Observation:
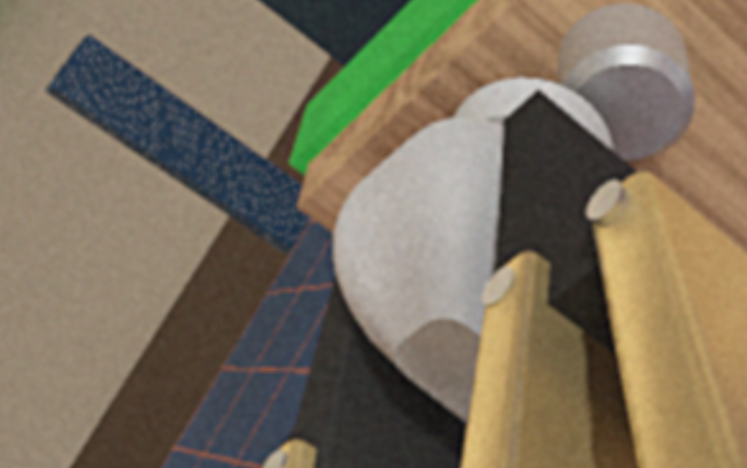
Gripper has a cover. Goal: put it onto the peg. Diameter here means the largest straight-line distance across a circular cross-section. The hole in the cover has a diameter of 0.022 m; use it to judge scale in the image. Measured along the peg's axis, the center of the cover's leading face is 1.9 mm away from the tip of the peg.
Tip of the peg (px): (627, 112)
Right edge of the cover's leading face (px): (613, 154)
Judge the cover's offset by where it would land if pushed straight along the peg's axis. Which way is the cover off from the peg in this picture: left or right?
left
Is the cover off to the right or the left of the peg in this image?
The left
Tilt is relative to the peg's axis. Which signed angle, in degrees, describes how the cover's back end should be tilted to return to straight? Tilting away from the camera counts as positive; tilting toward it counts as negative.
+2°
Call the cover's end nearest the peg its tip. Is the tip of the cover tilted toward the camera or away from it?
away
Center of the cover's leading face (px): (530, 151)
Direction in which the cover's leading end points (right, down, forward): [0.13, -0.57, 0.81]
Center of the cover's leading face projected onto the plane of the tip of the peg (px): (530, 145)
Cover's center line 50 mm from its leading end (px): (471, 364)
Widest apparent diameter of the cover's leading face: 167 px
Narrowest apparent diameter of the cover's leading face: 140 px
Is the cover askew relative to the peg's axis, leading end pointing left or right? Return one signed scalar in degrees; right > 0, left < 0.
7
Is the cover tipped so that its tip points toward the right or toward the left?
Its tip points toward the right.
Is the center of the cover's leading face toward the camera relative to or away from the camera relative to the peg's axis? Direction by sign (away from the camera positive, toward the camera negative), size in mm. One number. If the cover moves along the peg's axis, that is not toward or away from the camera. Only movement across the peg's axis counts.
5.3
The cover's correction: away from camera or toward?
Toward the camera.
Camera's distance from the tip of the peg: 18.5 cm
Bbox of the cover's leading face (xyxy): [448, 77, 613, 220]
